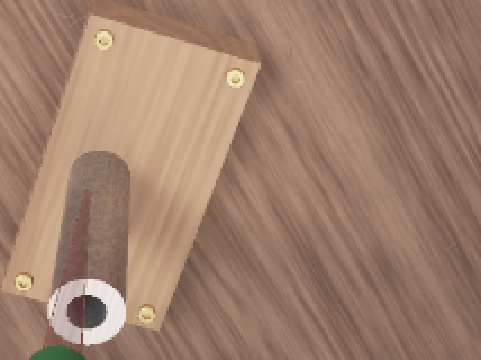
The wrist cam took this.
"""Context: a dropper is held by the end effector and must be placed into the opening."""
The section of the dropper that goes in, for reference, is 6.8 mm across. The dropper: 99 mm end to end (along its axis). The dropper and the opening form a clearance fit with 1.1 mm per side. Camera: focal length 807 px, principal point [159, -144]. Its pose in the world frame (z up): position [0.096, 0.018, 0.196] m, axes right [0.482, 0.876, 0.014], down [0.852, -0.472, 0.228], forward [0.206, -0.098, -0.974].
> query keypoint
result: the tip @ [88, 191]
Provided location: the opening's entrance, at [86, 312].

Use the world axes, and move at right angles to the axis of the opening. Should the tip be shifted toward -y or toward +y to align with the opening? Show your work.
Move to the right ≈ 2.4 mm, along [0.57, 0.82, 0.00]
Move away from the viewer ≈ 30.8 mm, along [0.82, -0.57, 0.00]
y: 2.4 × 0.82 + 30.8 × -0.57 = -15.6 mm
Final answer: -y
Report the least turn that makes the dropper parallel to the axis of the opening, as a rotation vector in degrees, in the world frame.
[-1, 2, 0]
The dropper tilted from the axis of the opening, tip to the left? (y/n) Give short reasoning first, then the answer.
Tip at [88, 191]
30 mm back along its center line: [70, 299]
If it were straight, that would be at [75, 301]
The difference has a component of 5.0 px to the left
At about 5.81 px/mm, that's 5.0 / 5.81 = 0.9 mm
Its rear end leans asin(0.9 / 30) = 2° that way, so its tip points to the right
Final answer: No
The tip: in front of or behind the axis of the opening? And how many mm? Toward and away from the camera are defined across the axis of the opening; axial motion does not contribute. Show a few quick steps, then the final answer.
Tip at [88, 191], opening at [86, 312]
Gap along the axis ≈ 1.2 mm
Pushed straight in, it lands at [88, 187]
Its miss has a component of 124.0 px toward the viewer
Scale that way ≈ 4.03 px/mm
Offset = 124.0 / 4.03 = 30.8 mm
Final answer: In front, 30.8 mm
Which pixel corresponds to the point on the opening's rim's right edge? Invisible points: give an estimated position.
[107, 313]
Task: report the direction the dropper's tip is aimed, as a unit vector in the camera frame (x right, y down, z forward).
[0.01, -0.21, 0.98]
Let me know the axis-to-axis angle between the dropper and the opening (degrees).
2 degrees
